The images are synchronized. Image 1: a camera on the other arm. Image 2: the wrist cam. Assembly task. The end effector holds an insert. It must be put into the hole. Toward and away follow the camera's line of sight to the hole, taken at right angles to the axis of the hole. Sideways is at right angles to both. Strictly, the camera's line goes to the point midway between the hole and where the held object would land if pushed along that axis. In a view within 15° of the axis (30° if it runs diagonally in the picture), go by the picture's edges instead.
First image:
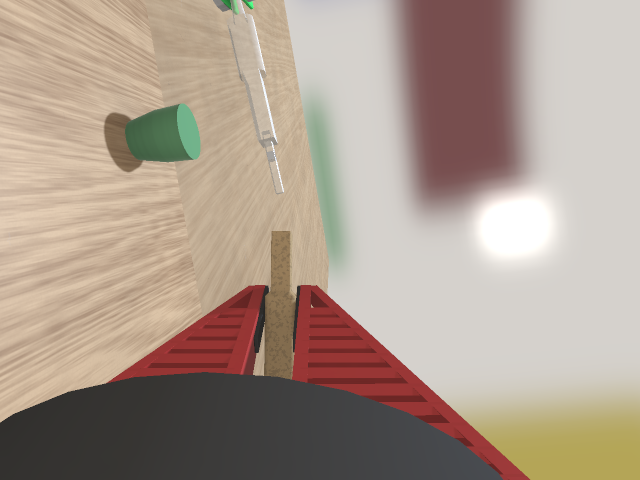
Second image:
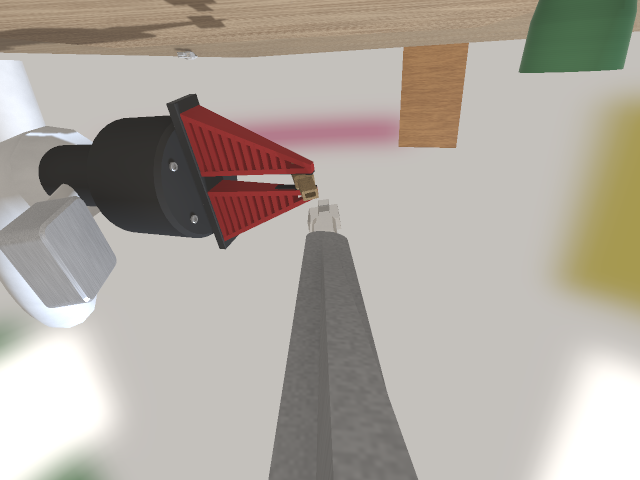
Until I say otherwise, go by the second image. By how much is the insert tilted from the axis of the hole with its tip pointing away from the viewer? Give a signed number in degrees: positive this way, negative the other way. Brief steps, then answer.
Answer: Tip at (323, 201)
30 mm back along its center line: (324, 221)
If it were straight, that would be at (338, 233)
The difference has a component of 15.5 px toward the viewer
At about 2.06 px/mm, that's 15.5 / 2.06 = 7.5 mm
Its tail end leans asin(7.5 / 30) = 14° that way, so its tip points away from the viewer
Answer: 14
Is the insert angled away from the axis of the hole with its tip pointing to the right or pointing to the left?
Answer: Right
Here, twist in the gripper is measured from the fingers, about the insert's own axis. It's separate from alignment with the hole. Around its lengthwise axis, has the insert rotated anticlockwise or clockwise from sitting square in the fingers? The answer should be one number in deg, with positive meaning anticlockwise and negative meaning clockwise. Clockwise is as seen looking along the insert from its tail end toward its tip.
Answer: 14
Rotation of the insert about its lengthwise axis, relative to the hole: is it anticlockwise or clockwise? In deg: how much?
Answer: 0°
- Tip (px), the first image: (280, 193)
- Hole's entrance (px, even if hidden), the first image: (282, 232)
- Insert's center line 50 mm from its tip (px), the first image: (241, 26)
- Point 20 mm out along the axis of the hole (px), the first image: (282, 164)
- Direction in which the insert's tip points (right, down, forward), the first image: [0.22, 0.97, 0.05]
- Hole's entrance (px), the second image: (310, 194)
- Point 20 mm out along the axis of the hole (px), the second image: (318, 212)
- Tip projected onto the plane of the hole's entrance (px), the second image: (318, 191)
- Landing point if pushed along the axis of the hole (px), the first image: (279, 234)
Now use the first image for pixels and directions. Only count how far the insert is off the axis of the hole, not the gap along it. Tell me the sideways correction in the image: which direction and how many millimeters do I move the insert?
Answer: Right, 0.7 mm
